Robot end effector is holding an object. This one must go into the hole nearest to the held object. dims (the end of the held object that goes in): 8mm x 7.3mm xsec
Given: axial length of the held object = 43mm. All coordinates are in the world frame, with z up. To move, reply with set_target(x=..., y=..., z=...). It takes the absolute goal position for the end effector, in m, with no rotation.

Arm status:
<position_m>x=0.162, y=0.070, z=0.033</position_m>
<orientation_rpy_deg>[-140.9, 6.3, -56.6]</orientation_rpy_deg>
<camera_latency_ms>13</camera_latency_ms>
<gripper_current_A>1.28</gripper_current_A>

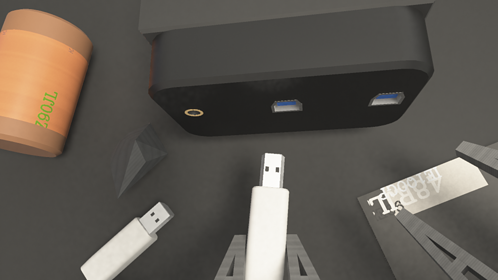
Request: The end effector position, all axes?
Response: x=0.162, y=0.070, z=0.033
